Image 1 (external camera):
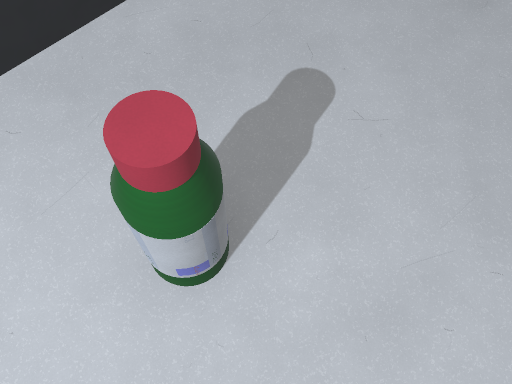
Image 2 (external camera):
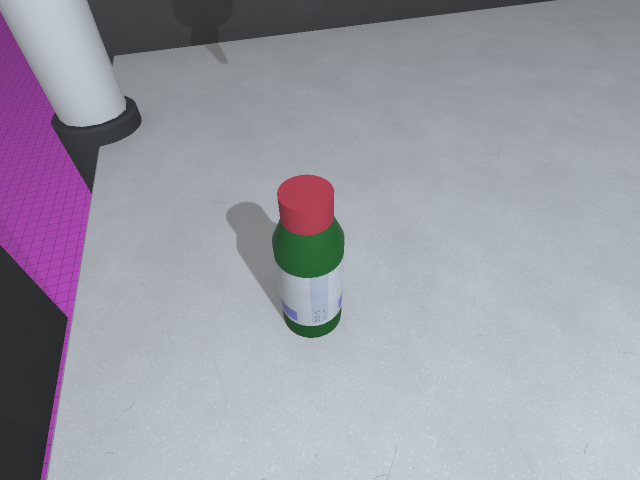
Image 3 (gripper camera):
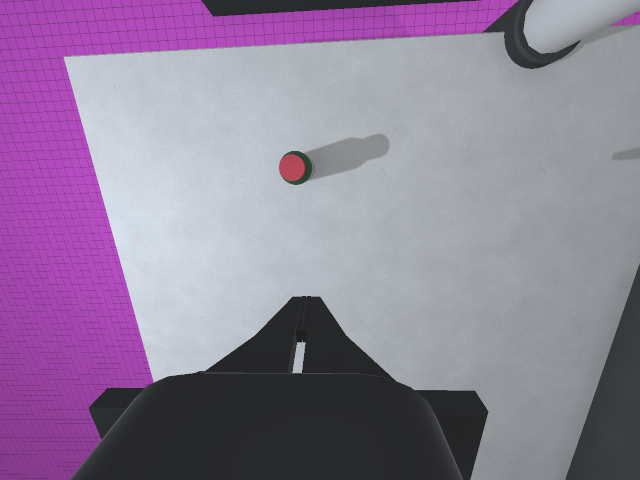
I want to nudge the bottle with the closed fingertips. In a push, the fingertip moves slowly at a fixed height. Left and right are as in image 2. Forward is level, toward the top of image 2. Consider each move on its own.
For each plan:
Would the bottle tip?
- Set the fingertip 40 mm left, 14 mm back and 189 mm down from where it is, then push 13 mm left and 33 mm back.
Yes
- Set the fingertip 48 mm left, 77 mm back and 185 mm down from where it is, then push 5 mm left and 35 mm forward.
Yes
